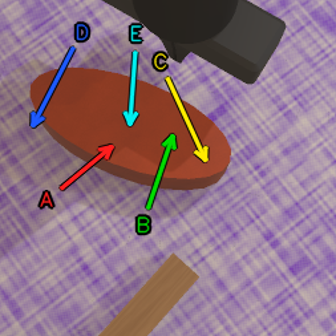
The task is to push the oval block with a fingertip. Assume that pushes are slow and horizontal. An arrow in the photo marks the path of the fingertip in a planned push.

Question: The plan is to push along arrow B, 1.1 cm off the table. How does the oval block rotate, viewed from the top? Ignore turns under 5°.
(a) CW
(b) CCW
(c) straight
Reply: b

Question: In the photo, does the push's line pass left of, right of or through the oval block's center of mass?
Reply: Right of it

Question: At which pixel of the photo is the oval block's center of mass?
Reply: (130, 130)

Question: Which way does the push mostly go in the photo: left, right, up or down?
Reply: up

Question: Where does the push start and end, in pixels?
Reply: From (148, 207) to (172, 136)
